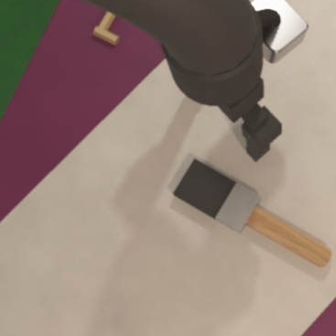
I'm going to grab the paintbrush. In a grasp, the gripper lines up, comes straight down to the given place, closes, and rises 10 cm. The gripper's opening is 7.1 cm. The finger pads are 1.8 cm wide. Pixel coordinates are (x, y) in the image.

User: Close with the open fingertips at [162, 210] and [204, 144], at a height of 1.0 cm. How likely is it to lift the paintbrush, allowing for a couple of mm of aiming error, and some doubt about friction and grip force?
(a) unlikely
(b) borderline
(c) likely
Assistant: b
